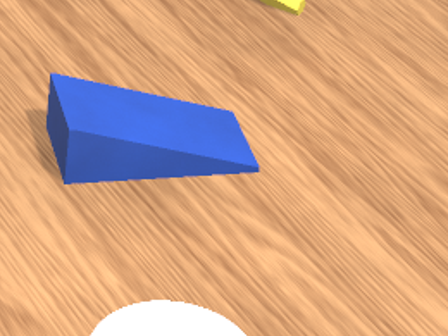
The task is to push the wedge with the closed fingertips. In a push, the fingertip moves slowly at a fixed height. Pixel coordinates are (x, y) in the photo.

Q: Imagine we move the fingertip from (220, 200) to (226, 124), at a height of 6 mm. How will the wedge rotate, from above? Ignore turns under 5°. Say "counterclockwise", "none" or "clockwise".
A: counterclockwise
